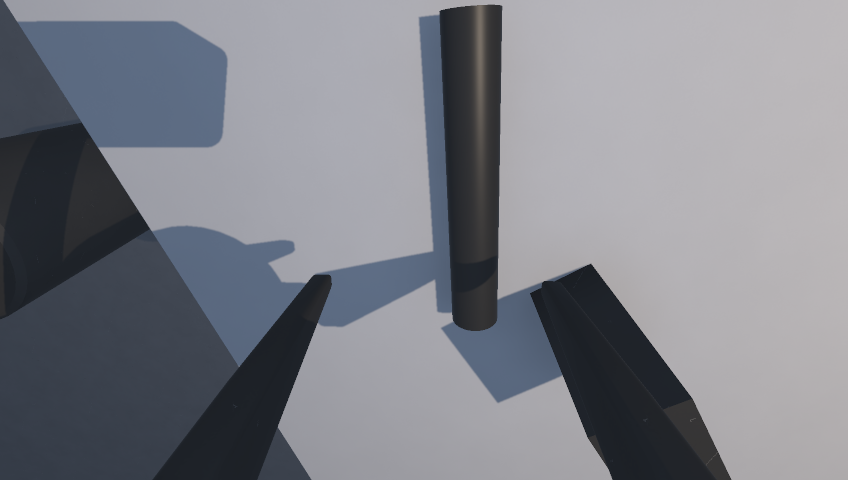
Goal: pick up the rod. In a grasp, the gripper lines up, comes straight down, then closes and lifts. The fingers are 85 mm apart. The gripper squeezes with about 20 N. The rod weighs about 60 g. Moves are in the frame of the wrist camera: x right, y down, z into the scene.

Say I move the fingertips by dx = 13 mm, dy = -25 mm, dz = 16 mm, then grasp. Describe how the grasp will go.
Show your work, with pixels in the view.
Open fingertips: [369, 221] and [561, 227]
Their height above the table: 28 mm
Way in: clear.
Between the pads: nothing. They close 3 mm short of it.
Answer: The fingers miss it, and close on air.
